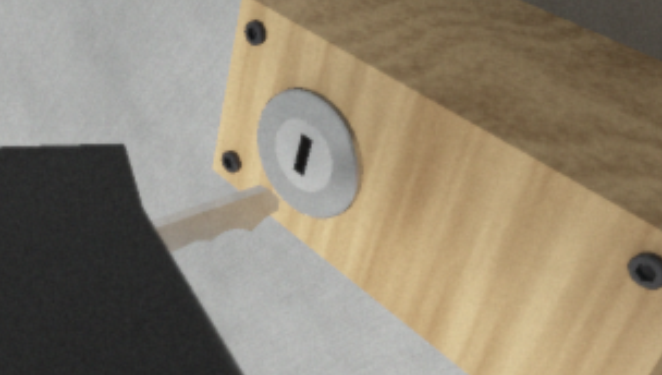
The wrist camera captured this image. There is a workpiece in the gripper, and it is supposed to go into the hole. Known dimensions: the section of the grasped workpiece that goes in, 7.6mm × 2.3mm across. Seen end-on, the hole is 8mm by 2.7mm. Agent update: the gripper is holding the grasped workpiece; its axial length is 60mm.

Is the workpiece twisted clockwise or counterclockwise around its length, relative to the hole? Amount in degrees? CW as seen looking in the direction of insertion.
9.9° counterclockwise
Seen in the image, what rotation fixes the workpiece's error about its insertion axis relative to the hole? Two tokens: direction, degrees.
clockwise 9.9
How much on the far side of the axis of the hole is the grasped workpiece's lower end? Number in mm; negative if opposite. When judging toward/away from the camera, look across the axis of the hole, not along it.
2.9
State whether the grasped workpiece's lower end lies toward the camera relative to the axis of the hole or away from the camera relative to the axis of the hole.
Away
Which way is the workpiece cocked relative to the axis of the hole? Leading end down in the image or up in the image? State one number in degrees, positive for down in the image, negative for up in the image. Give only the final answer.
1.8
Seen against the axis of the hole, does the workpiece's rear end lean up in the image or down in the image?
Up
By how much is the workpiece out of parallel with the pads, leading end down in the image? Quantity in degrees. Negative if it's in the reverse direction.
3.0
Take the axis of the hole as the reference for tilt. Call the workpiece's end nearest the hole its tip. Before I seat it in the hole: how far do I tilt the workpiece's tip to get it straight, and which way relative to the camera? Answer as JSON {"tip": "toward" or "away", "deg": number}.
{"tip": "toward", "deg": 6.0}
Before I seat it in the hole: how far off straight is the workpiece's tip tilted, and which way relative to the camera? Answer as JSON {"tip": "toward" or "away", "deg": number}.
{"tip": "away", "deg": 6.0}
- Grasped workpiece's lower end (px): (274, 202)
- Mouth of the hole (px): (302, 155)
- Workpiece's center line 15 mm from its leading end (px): (212, 223)
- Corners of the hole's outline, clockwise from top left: (301, 132), (312, 140), (303, 177), (293, 169)
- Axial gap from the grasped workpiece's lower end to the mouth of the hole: 7.7 mm
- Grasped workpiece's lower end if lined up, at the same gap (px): (270, 167)
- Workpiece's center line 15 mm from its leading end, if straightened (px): (208, 228)
